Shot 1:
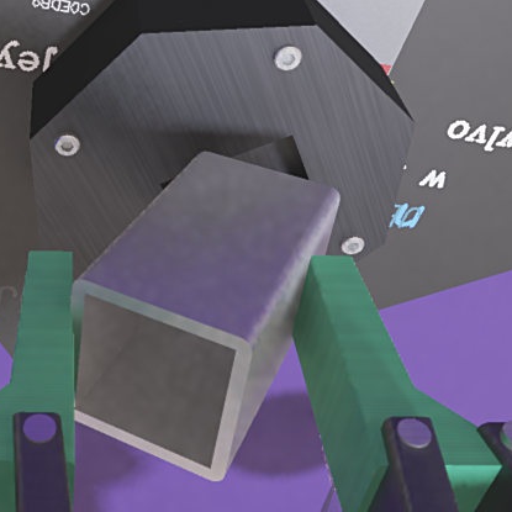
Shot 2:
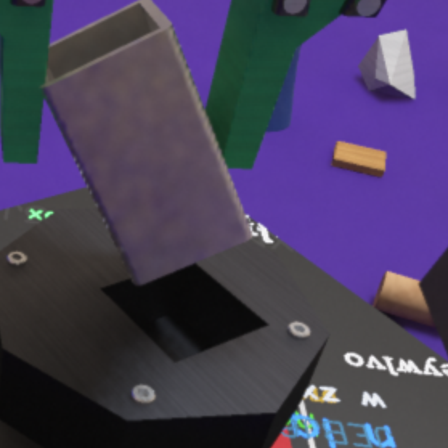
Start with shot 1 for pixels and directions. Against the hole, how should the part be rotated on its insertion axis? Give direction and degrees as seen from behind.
Anticlockwise 26.9°
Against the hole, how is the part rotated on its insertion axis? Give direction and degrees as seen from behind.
Clockwise 26.9°
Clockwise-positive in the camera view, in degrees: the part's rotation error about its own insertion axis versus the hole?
26.9°
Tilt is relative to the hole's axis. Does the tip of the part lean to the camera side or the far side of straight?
It leans to the far side, by 19.5°.
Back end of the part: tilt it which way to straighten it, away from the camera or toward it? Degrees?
Away from the camera, 19.5°
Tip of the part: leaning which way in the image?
Right
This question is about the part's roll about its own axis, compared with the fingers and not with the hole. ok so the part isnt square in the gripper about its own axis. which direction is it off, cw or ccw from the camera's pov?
cw
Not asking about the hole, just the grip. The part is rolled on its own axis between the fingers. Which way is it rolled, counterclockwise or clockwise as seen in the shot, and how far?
Clockwise, 2.5°
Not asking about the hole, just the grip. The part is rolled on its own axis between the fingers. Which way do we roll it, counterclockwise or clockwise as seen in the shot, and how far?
Counterclockwise, 2.5°
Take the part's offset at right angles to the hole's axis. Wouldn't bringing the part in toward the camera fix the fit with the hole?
No
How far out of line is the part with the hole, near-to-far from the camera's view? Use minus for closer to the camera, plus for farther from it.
-8.1 mm
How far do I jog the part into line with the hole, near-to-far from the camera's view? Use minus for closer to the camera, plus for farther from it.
+8.1 mm
